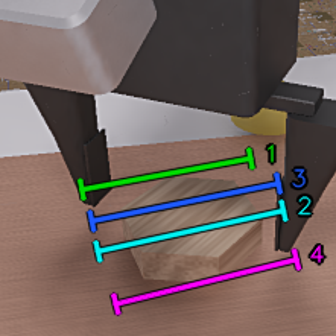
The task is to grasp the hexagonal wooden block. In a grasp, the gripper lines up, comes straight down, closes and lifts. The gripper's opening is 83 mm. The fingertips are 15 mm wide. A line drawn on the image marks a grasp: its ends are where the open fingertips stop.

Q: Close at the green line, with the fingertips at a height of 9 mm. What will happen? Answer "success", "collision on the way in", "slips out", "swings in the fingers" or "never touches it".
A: never touches it
